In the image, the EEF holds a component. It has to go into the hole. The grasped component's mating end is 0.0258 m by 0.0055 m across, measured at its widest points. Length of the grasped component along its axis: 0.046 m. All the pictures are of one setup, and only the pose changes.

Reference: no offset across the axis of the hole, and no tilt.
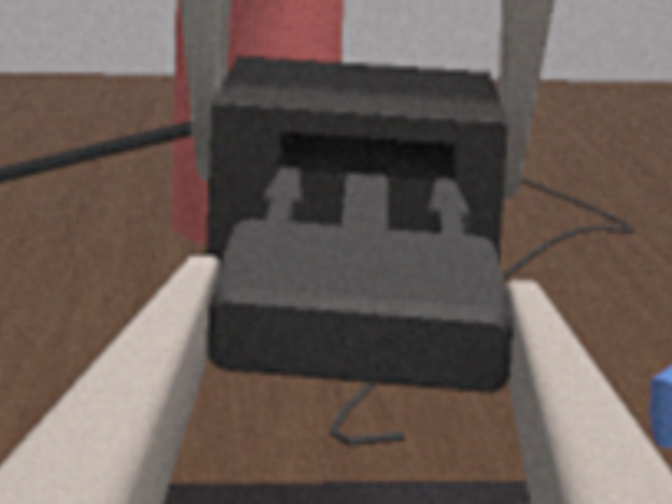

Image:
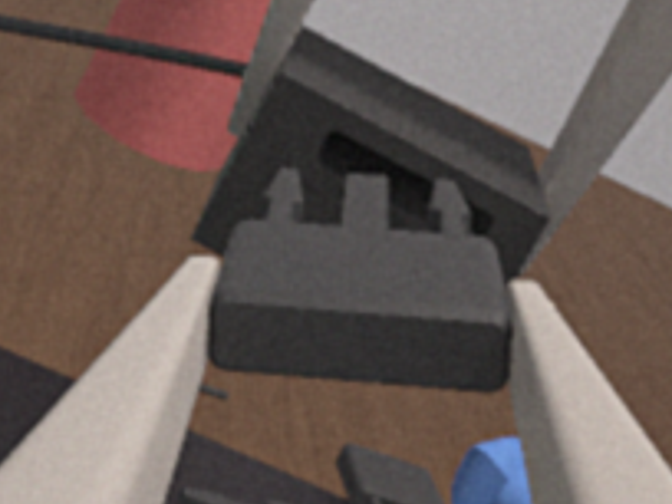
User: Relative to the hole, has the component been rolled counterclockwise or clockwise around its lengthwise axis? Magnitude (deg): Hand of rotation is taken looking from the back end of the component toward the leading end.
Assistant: 25° counterclockwise
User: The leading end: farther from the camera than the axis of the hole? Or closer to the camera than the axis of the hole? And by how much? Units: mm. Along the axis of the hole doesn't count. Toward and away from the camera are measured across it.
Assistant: 3.1 mm closer
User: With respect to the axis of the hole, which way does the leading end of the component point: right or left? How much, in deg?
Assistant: 1° left
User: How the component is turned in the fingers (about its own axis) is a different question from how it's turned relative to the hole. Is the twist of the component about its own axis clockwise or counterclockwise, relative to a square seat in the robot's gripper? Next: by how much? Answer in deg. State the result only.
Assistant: 0°
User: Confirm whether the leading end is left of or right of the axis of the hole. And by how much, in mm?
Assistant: 5.1 mm left
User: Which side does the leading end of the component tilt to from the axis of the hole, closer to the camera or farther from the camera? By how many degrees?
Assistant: 1° farther

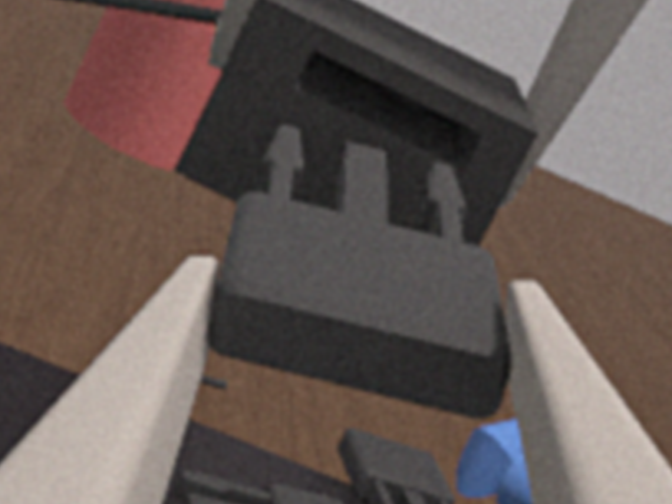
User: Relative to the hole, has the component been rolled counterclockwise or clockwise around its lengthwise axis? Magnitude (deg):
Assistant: 12° counterclockwise
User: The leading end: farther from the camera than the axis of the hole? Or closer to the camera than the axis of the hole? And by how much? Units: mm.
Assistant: 4.9 mm farther
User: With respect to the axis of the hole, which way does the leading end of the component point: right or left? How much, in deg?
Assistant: 1° left
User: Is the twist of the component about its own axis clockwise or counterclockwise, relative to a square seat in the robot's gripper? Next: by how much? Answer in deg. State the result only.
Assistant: 11° clockwise
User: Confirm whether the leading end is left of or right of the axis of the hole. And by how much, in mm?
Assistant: 3.3 mm left
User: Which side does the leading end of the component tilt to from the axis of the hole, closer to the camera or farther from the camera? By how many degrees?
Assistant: 7° closer

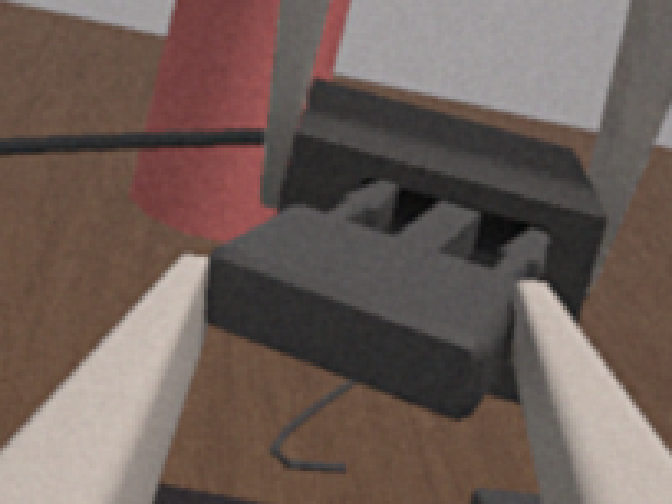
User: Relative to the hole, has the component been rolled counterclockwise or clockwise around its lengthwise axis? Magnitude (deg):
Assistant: 4° counterclockwise
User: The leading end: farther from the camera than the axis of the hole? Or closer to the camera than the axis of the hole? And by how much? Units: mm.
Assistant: 1.8 mm closer
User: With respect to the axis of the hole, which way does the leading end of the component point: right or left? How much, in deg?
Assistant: 17° right
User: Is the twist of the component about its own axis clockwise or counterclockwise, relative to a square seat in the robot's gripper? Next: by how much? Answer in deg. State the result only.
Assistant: 9° clockwise
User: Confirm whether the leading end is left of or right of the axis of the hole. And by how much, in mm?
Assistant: 0.8 mm right
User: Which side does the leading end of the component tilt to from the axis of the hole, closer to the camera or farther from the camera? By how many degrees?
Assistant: 8° farther
